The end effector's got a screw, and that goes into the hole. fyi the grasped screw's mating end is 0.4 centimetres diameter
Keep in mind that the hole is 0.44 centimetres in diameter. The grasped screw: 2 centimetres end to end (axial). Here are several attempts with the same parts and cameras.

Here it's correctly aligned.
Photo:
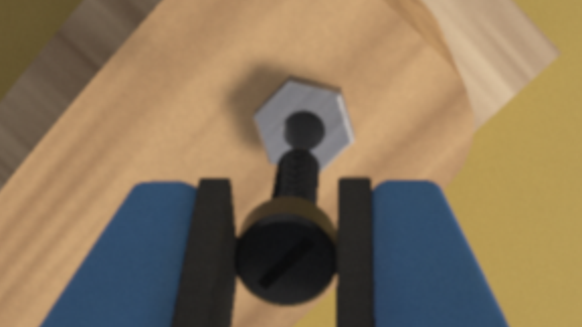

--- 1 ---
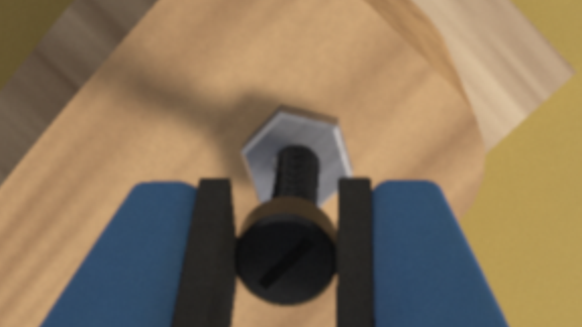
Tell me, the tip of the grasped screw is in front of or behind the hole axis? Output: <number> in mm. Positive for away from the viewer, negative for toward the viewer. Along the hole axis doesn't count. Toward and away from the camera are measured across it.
0.0

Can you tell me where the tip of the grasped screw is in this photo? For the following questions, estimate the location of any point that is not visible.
(298, 167)

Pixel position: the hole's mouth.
(296, 166)

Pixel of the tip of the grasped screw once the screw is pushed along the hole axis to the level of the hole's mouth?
(298, 166)

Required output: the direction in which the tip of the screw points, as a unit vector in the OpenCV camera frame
[0.00, -0.48, 0.88]

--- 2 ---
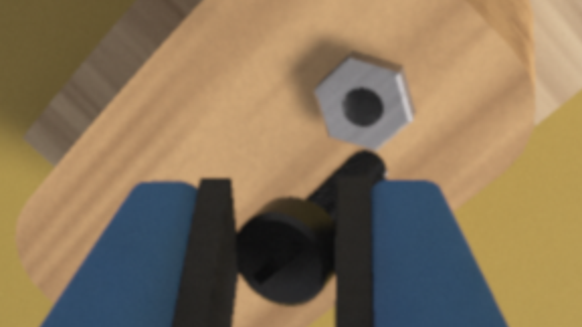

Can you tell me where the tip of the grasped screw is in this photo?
(367, 169)

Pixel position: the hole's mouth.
(362, 107)

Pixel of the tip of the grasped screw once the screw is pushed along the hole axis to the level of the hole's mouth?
(386, 116)

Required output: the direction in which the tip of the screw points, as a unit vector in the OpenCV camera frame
[0.34, -0.46, 0.82]

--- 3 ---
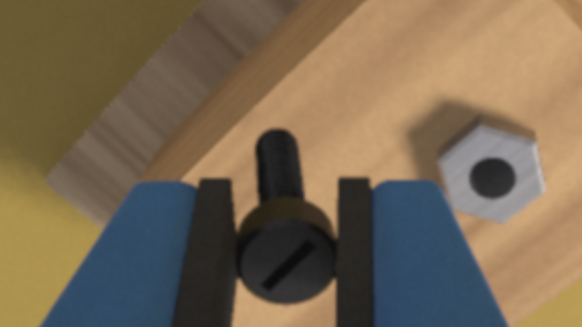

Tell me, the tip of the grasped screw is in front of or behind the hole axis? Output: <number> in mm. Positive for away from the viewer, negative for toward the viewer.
-0.9

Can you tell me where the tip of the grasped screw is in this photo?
(276, 146)

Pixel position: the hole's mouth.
(492, 178)

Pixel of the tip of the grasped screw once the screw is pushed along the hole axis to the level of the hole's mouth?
(278, 141)

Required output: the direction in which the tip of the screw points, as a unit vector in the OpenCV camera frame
[-0.11, -0.58, 0.81]

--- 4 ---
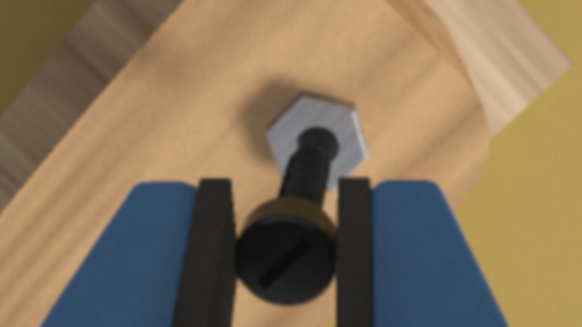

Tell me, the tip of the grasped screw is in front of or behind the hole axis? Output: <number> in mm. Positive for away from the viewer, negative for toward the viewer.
-1.1

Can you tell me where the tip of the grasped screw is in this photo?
(309, 165)

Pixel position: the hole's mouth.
(317, 147)

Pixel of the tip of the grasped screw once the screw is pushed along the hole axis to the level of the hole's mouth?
(312, 136)

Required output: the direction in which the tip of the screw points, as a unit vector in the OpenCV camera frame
[0.05, -0.49, 0.87]

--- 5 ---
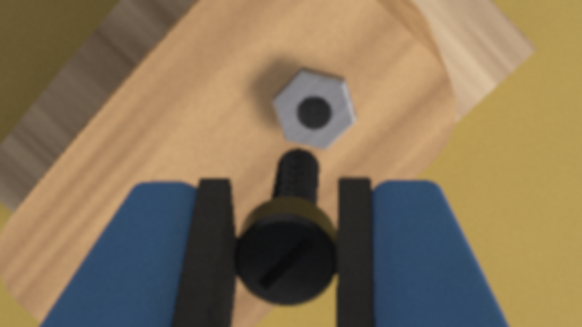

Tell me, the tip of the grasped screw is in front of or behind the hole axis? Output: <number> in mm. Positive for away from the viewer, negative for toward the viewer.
-4.0

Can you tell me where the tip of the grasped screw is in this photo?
(298, 167)

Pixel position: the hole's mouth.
(314, 112)

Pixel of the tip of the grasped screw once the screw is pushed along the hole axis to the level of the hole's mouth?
(310, 80)

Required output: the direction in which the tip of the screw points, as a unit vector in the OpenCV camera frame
[0.00, -0.48, 0.88]

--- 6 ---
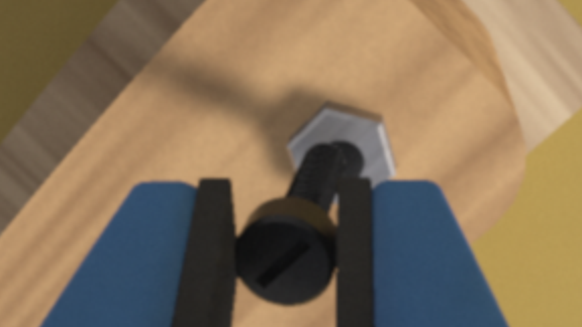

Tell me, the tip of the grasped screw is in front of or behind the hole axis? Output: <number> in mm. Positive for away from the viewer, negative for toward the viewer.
-0.7

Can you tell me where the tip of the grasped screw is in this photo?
(324, 161)

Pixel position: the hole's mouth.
(341, 162)

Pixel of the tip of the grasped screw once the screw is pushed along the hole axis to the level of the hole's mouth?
(327, 152)

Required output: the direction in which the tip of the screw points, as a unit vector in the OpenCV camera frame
[0.13, -0.50, 0.85]

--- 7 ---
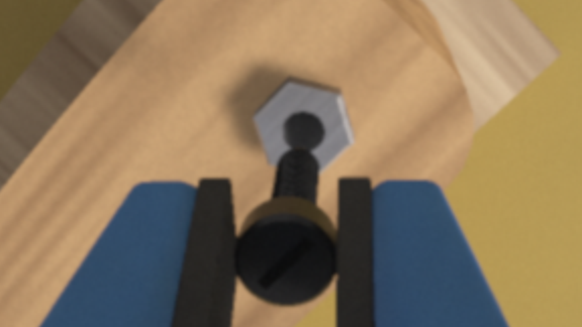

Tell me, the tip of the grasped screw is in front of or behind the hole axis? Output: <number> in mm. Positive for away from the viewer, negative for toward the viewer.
0.0

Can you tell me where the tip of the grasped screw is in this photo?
(298, 167)

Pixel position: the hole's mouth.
(303, 131)

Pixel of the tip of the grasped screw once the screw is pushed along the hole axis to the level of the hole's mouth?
(303, 131)

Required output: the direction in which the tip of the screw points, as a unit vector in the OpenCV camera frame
[0.00, -0.48, 0.88]
